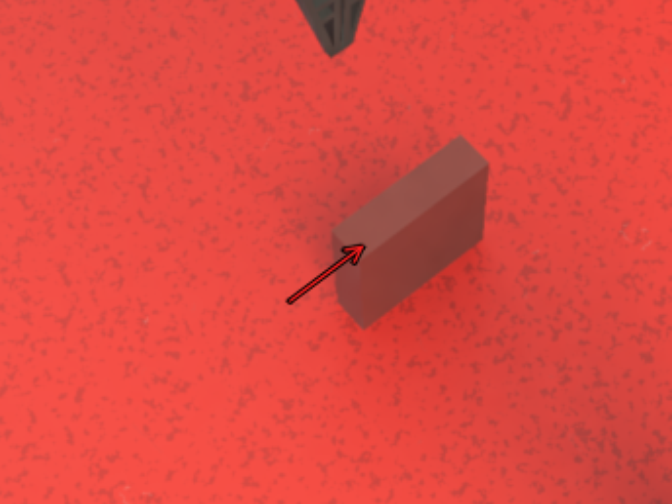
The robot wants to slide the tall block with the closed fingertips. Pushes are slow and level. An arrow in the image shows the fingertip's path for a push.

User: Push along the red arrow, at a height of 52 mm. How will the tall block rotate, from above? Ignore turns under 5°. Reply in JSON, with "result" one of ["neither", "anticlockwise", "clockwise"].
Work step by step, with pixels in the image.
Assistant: The push goes from (289, 301) to (361, 246).
In the image, it goes mostly right.
The center of mass is at (410, 234). Projected to the push's height, it's at (411, 211).
The push's line passes through the center of mass.
Pushing right, through the center of mass, slides it with almost no turn.
Answer: {"result": "neither"}
